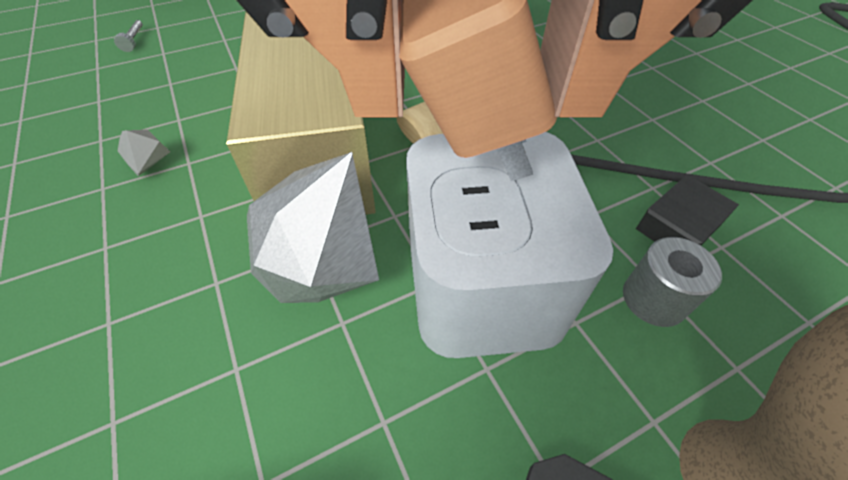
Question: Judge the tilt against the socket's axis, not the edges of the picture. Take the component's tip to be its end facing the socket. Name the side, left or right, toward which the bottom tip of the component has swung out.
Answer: right
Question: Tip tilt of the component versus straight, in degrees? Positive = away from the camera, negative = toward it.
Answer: +11°
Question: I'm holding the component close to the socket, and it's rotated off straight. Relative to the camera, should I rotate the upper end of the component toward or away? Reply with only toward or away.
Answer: away
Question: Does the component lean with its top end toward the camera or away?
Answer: toward
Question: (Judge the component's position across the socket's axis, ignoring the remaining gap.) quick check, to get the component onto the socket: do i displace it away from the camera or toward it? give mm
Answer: toward the camera, 17.4 mm
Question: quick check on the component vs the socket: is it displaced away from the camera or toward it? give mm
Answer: away from the camera, 17.4 mm
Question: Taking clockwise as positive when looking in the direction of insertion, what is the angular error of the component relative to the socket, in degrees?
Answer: 6°
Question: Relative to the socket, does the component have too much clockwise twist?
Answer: Yes.
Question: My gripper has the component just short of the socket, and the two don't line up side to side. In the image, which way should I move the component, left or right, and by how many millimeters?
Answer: Left, 8.0 mm
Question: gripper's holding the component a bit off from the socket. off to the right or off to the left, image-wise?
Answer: to the right
